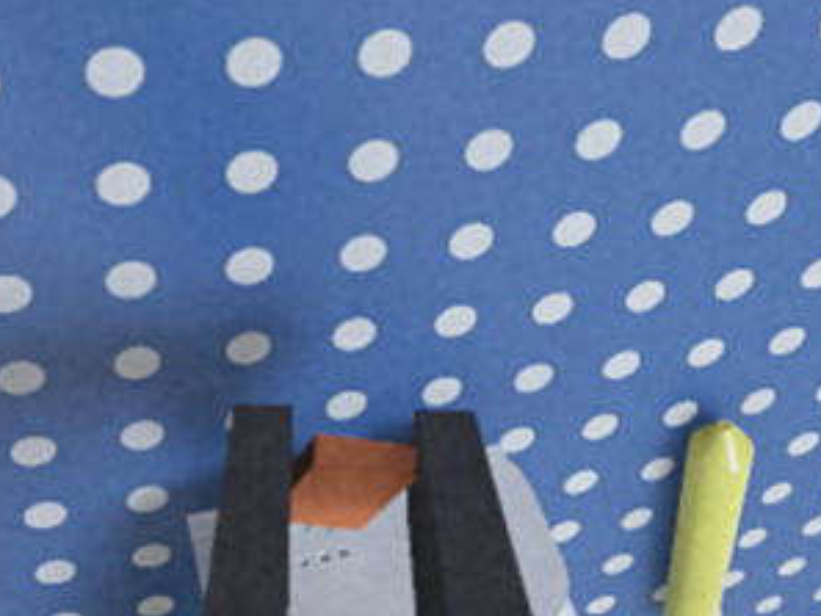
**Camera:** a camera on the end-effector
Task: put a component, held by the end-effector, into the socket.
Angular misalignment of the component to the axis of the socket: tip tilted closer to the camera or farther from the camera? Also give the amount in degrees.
20° farther
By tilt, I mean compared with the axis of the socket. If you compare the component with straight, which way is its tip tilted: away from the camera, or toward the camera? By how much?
Away from the camera, 20 degrees
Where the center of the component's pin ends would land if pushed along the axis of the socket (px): (301, 550)
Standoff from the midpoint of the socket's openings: 4.7 mm
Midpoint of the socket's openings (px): (314, 559)
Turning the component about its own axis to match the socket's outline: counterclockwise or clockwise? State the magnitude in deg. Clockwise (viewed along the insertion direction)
15° counterclockwise
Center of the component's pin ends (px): (299, 529)
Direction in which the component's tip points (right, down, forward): [-0.31, 0.38, 0.87]
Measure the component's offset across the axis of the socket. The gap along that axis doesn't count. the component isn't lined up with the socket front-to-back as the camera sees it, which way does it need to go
forward, toward the camera
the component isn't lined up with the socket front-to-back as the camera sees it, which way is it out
back, away from the camera
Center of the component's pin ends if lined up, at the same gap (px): (312, 538)
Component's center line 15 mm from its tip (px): (330, 494)
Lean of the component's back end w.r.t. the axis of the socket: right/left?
Right
